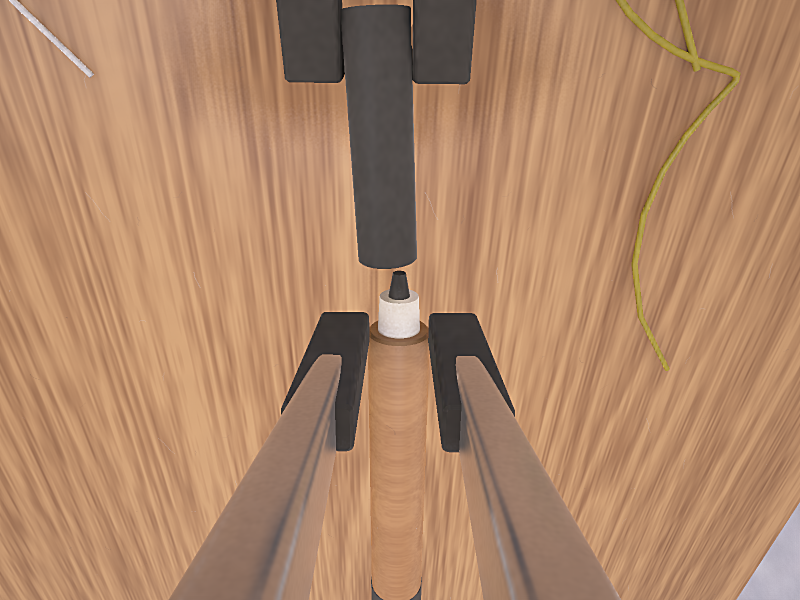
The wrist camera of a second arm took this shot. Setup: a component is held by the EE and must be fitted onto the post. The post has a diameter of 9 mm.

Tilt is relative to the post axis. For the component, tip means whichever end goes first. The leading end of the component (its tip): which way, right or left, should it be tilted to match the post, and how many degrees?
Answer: Left, 3°
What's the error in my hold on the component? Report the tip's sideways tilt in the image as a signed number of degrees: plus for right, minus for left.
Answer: 3°
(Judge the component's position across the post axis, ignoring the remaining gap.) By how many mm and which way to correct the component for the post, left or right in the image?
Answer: 2.3 mm right
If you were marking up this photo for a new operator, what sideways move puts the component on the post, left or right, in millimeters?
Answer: Right, 2.3 mm
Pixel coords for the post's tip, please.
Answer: (399, 272)
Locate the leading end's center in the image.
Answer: (387, 259)
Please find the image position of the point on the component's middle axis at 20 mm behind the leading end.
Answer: (382, 156)
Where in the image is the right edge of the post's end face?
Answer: (406, 272)
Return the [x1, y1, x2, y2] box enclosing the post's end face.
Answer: [392, 270, 405, 275]
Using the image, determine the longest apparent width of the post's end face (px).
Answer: 13
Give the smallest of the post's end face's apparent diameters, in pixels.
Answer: 5
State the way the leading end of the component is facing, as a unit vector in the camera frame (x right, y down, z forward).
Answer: [0.04, 0.92, 0.40]
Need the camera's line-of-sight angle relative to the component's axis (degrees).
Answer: 71
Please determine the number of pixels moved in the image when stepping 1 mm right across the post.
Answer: 4.9
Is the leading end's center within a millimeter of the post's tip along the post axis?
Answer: no
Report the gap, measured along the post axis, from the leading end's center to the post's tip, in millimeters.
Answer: 3.2
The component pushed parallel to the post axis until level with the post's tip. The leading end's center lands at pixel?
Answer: (387, 274)
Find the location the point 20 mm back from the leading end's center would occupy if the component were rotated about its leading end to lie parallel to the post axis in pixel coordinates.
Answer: (387, 156)
